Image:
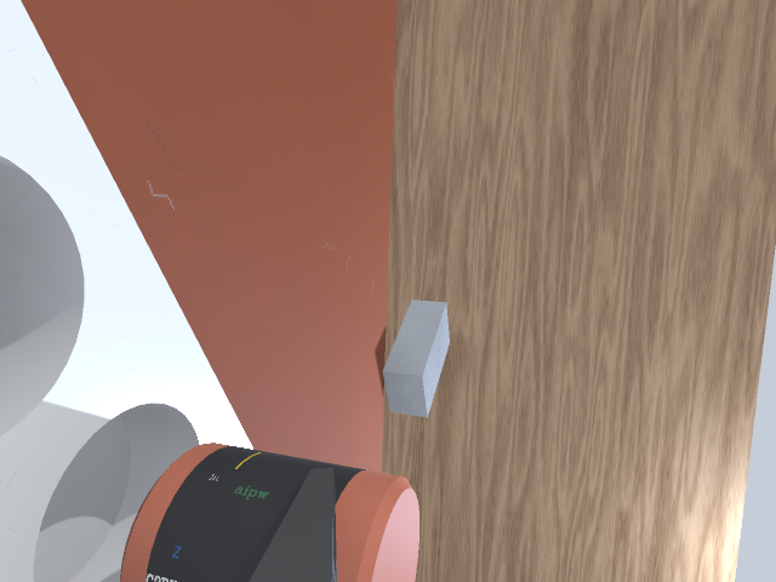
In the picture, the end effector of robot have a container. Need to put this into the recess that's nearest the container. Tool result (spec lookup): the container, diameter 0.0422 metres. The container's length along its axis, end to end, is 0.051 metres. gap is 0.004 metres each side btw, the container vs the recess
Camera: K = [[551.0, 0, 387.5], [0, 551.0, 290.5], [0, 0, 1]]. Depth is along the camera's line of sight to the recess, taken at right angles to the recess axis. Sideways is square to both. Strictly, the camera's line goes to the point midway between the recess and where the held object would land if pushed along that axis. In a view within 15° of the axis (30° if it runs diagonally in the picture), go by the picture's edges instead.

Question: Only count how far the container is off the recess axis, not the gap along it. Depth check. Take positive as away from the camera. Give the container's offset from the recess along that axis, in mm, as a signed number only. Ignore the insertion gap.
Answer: +4.8
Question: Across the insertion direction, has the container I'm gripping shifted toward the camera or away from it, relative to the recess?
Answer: It has shifted away from the camera.
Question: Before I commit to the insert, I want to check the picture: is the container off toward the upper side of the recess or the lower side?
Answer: It's off toward the lower side in the picture.
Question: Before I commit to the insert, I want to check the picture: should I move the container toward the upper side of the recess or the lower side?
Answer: Move it toward the upper side in the picture.
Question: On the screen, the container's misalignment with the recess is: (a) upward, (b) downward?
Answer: (b) downward
